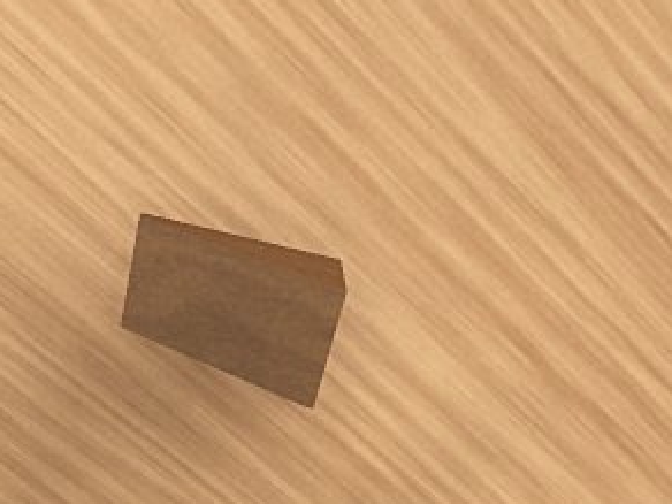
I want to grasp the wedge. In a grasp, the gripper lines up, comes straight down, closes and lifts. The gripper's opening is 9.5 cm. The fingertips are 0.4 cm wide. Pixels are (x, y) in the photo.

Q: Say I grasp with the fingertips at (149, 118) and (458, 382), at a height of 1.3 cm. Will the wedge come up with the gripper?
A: No.
